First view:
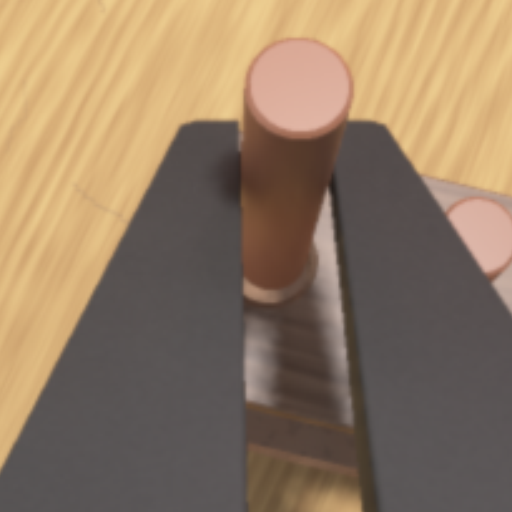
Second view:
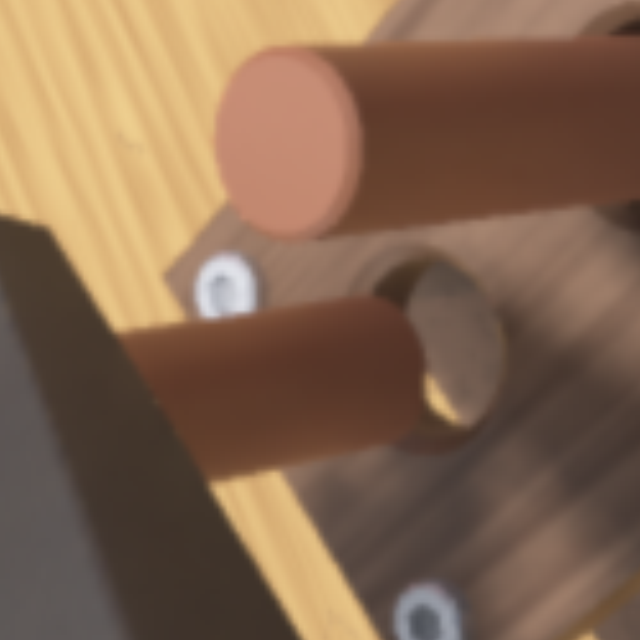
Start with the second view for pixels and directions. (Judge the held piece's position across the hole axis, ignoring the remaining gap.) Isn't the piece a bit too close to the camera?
Yes

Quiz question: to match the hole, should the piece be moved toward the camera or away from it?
Away from it

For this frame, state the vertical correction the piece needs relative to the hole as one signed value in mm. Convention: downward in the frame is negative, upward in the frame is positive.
+0.7 mm

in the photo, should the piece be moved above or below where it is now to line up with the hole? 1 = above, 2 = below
1
